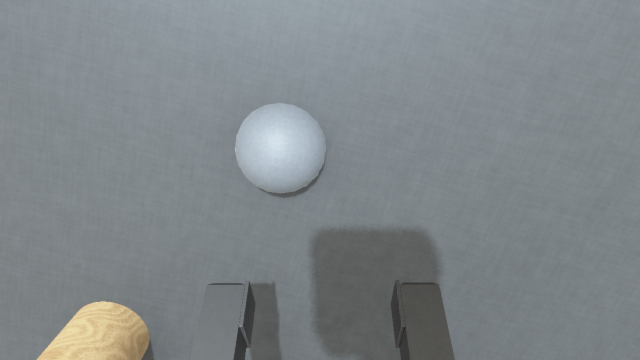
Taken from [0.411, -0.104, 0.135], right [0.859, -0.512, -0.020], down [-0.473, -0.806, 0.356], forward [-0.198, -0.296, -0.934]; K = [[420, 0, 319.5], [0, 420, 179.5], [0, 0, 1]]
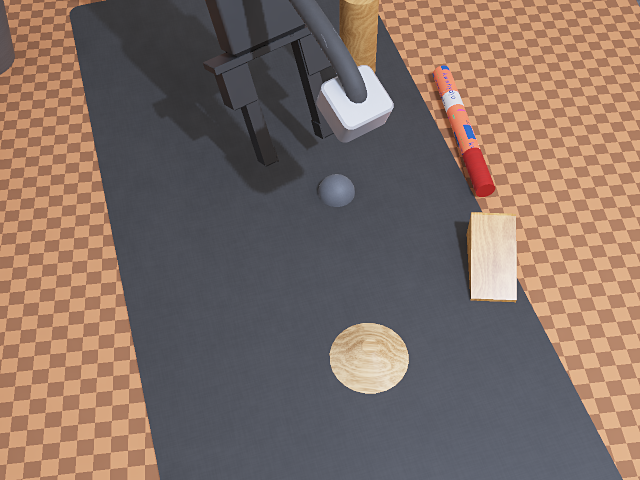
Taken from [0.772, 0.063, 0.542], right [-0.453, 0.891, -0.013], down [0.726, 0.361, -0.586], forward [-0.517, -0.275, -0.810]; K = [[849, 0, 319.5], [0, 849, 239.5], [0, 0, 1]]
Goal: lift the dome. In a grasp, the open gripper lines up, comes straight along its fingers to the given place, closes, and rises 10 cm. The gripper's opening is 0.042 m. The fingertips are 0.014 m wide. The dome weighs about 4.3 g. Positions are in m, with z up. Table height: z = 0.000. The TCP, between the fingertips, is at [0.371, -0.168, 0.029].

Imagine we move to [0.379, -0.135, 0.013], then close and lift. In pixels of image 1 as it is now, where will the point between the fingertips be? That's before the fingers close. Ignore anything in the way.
[287, 170]

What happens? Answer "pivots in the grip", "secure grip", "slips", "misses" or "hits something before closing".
slips
